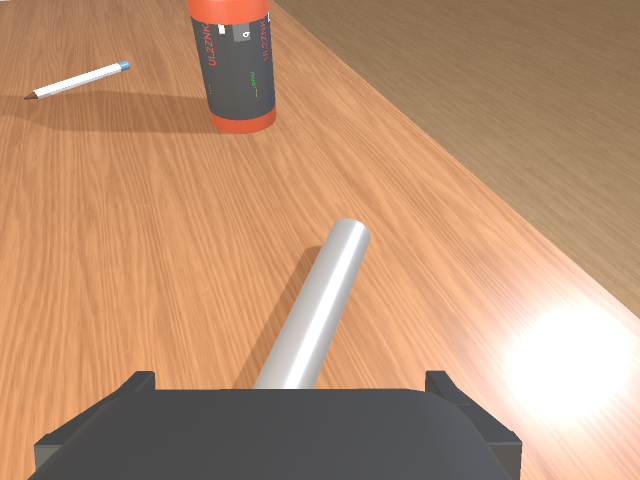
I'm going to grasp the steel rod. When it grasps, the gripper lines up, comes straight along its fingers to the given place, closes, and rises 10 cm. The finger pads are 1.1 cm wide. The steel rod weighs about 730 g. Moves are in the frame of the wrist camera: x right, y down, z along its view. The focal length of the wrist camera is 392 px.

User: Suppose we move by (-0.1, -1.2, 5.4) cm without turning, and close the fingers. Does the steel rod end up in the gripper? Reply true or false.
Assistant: false
